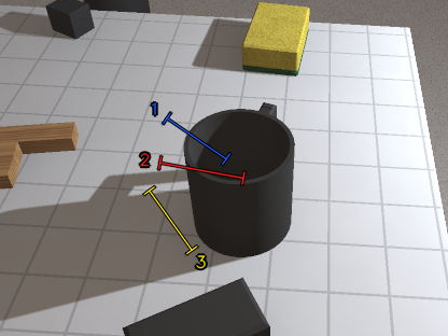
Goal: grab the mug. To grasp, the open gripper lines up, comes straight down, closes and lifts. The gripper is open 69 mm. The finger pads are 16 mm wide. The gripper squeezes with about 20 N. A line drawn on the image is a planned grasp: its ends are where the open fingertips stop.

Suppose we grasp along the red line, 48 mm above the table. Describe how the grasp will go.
It's held firmly, and lifts cleanly.
